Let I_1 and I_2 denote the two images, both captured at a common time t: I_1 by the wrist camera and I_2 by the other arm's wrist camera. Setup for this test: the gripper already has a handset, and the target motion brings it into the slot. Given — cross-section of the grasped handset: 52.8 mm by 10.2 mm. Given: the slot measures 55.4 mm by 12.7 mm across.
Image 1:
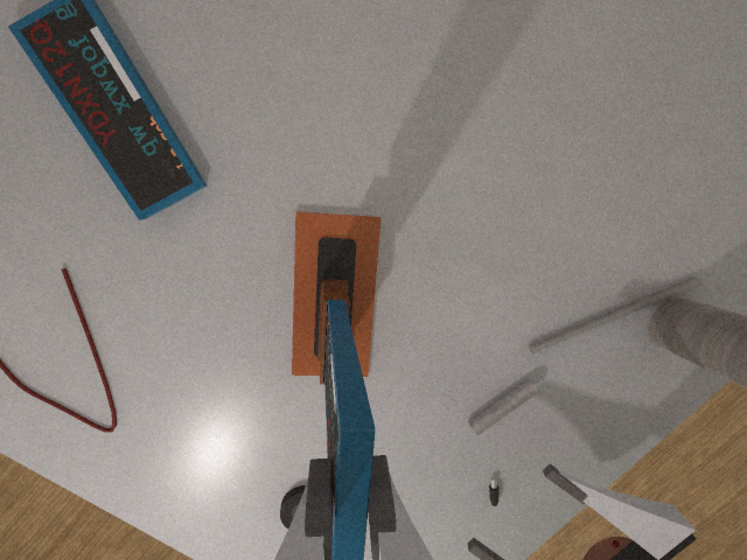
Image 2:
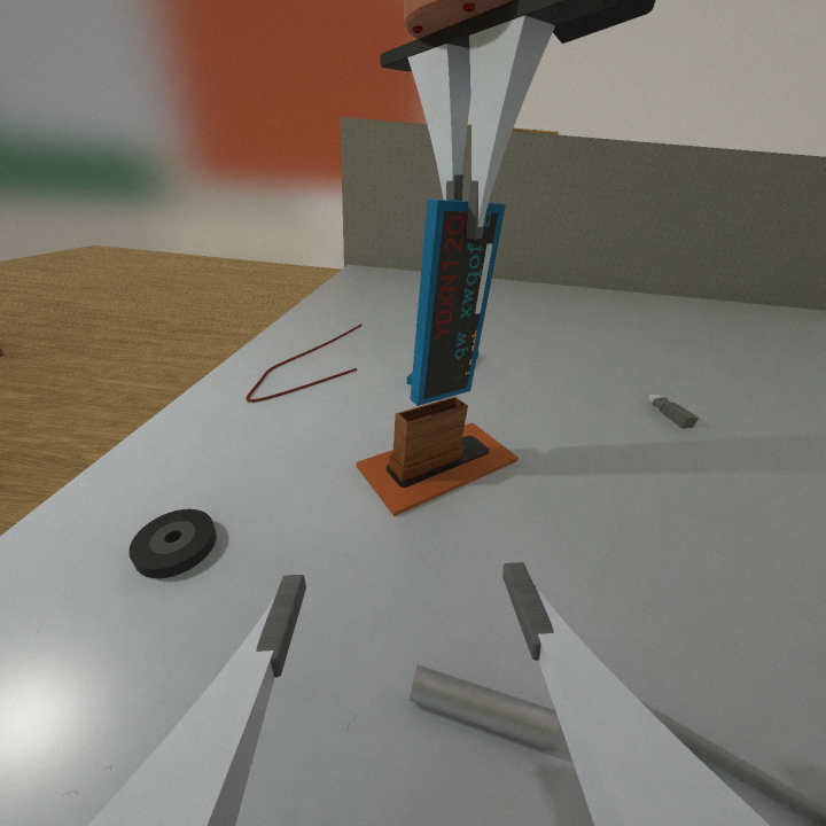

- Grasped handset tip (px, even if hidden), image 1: (334, 339)
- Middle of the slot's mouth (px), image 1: (334, 344)
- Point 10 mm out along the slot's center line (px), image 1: (335, 350)
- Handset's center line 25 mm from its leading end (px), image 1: (336, 355)
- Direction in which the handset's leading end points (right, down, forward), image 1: [-0.10, -0.26, 0.96]
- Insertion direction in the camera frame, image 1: [-0.09, -0.26, 0.96]
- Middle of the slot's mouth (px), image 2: (432, 409)
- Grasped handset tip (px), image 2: (441, 395)
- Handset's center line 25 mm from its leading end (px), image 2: (445, 367)
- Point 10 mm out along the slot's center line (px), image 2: (434, 398)
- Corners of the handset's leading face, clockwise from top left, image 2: (411, 400), (462, 386), (469, 391), (417, 406)
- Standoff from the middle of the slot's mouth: 10 mm
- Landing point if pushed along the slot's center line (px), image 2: (439, 406)
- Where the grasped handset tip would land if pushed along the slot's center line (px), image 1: (333, 333)
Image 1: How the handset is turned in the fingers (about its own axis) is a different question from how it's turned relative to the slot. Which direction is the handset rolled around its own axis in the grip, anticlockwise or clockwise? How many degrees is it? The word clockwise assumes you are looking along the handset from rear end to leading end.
6 degrees clockwise
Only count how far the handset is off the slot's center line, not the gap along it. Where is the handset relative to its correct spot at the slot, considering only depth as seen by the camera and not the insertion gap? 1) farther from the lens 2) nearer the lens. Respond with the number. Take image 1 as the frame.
2
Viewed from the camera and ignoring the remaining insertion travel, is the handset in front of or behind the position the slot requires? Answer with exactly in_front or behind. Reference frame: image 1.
in_front
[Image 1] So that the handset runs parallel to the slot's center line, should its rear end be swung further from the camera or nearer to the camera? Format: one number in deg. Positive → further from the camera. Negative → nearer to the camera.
0
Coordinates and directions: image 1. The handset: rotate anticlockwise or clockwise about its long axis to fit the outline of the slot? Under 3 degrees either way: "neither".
neither
